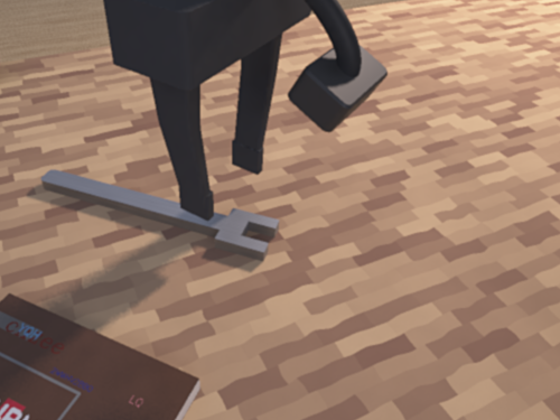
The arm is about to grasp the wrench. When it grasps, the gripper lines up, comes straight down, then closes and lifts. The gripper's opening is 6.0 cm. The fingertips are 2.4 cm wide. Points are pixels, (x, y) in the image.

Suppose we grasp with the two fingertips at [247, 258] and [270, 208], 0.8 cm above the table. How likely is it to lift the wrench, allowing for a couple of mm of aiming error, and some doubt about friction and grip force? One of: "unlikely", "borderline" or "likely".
borderline
